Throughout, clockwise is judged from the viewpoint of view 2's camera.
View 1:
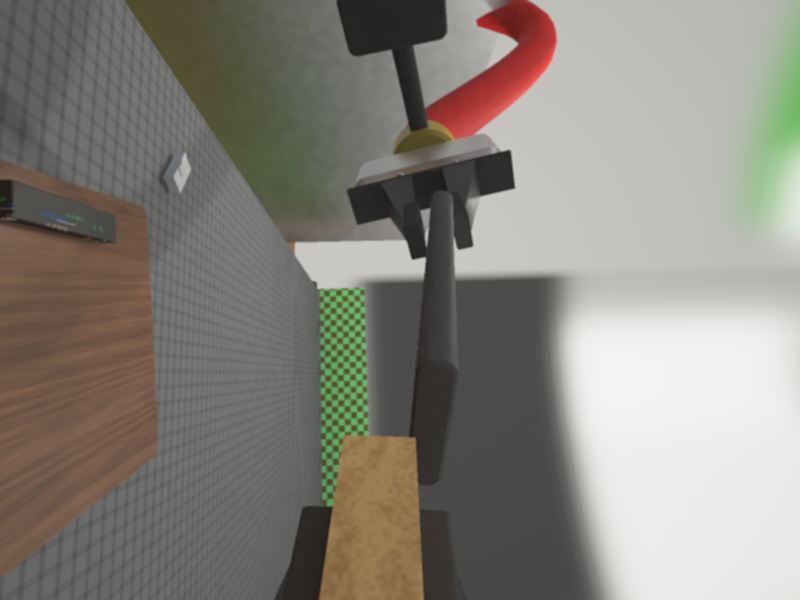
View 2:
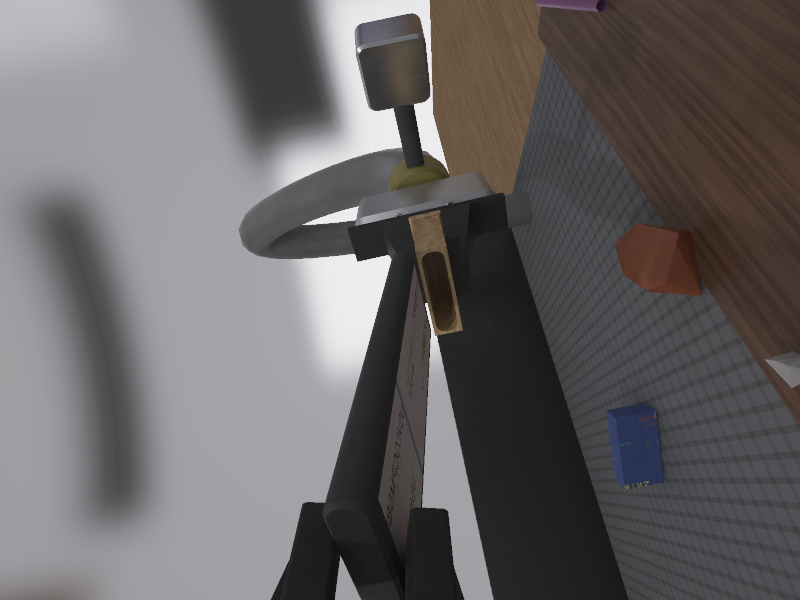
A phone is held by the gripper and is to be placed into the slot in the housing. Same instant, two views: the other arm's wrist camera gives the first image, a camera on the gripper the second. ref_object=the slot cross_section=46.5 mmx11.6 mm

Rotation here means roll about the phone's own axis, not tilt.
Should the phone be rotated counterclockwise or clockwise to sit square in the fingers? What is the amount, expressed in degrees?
Clockwise, 17°
